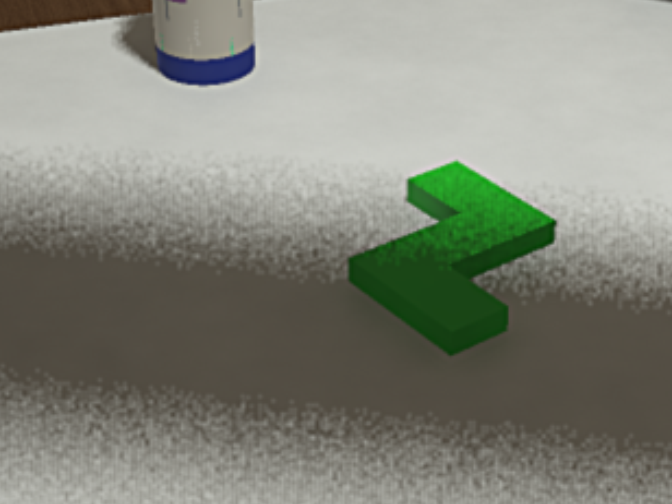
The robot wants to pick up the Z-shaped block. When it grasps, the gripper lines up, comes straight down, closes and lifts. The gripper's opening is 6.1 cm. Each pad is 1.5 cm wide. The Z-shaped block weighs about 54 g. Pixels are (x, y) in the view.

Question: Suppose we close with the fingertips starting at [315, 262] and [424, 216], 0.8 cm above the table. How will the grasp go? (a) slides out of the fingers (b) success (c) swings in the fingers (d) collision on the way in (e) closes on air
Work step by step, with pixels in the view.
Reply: Way in: clear.
Between the pads: nothing. They close 0.4 cm to the side of it.
Answer: e
